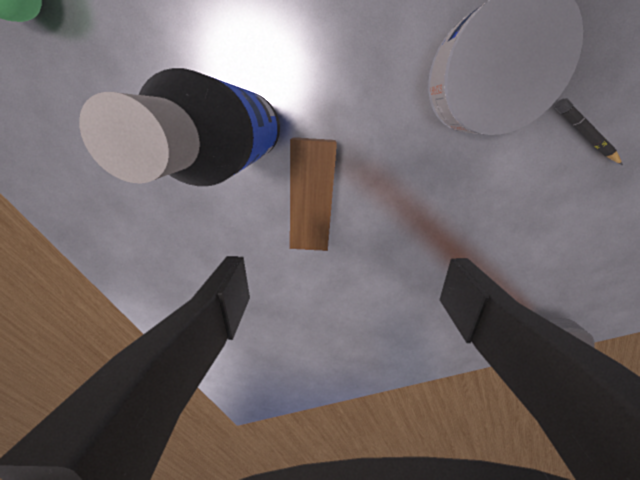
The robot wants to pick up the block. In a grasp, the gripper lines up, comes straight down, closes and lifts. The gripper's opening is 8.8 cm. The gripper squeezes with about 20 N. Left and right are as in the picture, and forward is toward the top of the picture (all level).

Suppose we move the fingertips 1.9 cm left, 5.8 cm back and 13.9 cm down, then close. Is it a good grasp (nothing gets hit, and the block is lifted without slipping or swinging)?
Yes.
